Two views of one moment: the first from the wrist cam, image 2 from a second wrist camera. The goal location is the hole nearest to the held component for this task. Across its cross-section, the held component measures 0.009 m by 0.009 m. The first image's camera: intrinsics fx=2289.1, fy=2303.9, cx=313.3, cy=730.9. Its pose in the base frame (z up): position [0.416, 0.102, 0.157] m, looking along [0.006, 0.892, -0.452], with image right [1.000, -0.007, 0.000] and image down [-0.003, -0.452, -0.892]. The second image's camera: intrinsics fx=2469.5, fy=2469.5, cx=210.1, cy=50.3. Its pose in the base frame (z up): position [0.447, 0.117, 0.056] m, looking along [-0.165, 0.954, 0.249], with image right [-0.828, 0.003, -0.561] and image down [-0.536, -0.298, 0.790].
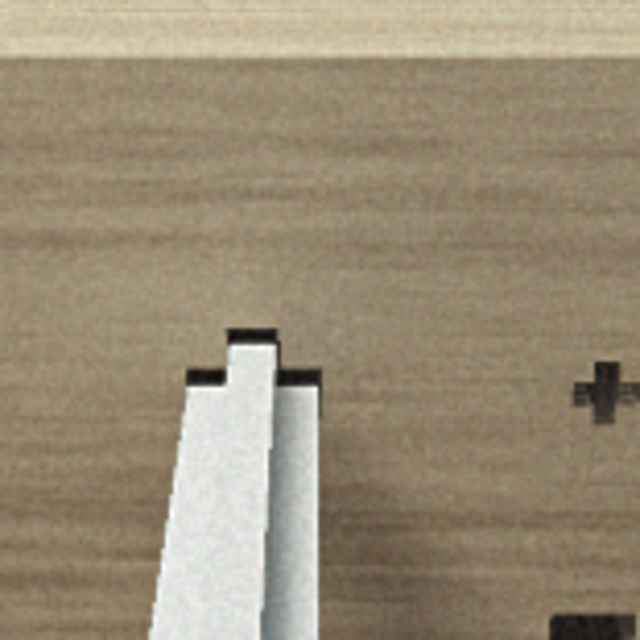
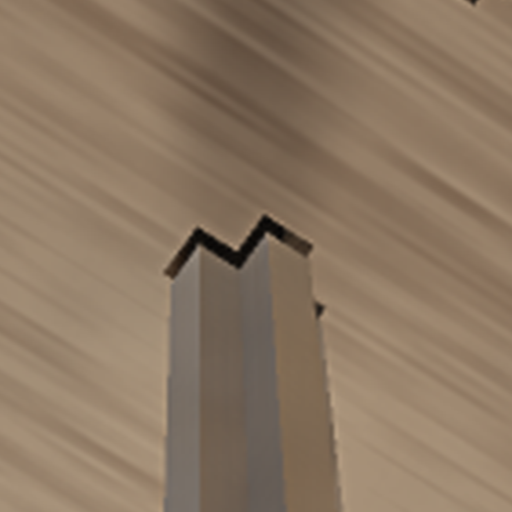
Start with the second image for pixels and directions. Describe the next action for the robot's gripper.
It's lined up and straight, so push it straight in.

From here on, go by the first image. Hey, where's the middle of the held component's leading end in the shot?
(253, 406)

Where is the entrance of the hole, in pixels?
(253, 394)

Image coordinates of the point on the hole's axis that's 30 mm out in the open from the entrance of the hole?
(241, 556)

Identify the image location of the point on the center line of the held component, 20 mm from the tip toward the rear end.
(245, 511)

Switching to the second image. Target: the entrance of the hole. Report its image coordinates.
(244, 290)

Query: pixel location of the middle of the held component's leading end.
(246, 303)

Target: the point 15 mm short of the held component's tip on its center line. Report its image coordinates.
(251, 411)

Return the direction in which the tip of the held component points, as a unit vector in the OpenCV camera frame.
[0.00, -0.30, 0.95]

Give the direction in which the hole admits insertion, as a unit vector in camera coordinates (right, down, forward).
[0.00, -0.30, 0.95]

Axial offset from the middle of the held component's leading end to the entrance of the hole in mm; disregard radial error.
2.3 mm

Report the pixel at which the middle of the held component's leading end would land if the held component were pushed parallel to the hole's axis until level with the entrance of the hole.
(245, 288)

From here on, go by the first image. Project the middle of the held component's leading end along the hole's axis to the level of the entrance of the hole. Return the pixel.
(254, 396)
